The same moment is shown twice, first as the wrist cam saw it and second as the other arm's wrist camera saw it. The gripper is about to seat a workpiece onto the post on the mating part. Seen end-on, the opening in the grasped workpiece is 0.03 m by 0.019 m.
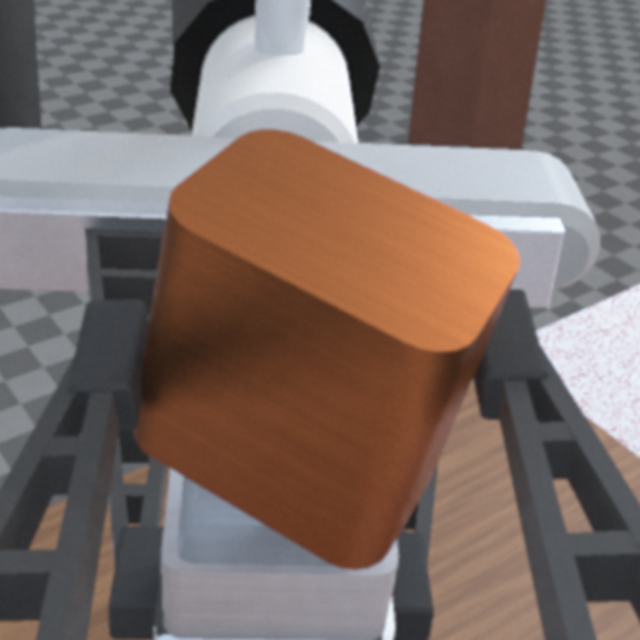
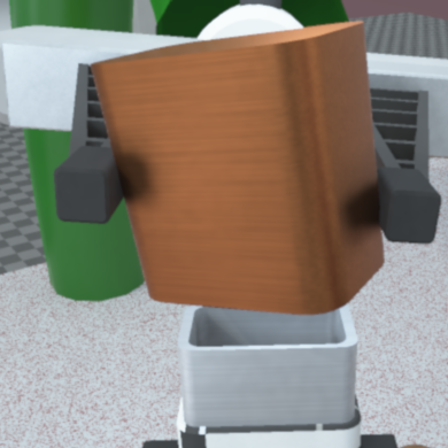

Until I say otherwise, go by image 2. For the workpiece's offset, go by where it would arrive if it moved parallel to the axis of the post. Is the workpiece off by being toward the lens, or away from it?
Toward the lens, 2.6 mm.
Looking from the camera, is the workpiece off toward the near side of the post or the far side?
Near side
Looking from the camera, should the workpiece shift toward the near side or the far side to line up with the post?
Far side
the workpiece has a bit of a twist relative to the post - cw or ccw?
cw
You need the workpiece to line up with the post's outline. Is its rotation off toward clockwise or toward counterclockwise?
It's off toward clockwise.
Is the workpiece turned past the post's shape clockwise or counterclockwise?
clockwise
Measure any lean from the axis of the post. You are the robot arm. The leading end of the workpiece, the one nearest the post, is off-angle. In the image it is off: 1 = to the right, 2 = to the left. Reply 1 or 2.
1
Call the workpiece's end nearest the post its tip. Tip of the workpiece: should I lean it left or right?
Left.
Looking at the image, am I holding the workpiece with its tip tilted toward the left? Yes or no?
No
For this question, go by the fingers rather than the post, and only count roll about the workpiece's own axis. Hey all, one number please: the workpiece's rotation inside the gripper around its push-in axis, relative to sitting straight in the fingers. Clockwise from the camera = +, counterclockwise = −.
29°
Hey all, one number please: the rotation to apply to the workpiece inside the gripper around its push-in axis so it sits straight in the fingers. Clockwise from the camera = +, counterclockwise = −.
-29°
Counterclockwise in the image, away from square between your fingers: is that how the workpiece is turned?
No
